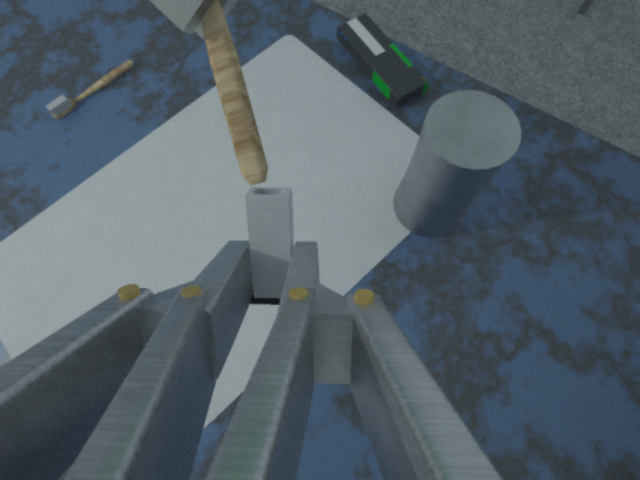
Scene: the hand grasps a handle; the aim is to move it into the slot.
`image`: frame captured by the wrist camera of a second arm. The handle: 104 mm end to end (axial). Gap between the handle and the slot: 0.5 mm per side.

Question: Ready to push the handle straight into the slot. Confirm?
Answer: No. Tilt the handle's tail end 11.6 deg to the right and 18.0 deg toward the viewer, pivoting on its leading end. Roll it 9.3 deg anticlockwise, as seen from its tail end. Move the handle 3.4 mm to the right and 5.9 mm toward the viewer. Then push it straight in.
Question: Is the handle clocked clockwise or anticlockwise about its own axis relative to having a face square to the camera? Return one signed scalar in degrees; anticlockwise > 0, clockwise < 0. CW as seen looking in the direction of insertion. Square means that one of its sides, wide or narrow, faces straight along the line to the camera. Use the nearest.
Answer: -22.9
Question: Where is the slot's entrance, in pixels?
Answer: [269, 191]
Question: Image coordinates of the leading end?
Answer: [258, 183]
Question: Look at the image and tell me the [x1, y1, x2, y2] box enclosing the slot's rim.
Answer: [253, 188, 285, 194]
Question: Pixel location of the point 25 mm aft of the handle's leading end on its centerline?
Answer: [236, 105]
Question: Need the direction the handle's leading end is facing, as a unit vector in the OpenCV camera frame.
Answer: [0.25, 0.96, 0.12]
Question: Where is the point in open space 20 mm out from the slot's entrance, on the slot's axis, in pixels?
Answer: [265, 124]
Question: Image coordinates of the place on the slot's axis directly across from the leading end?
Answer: [269, 187]
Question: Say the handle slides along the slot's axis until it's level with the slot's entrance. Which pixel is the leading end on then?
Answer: [258, 187]
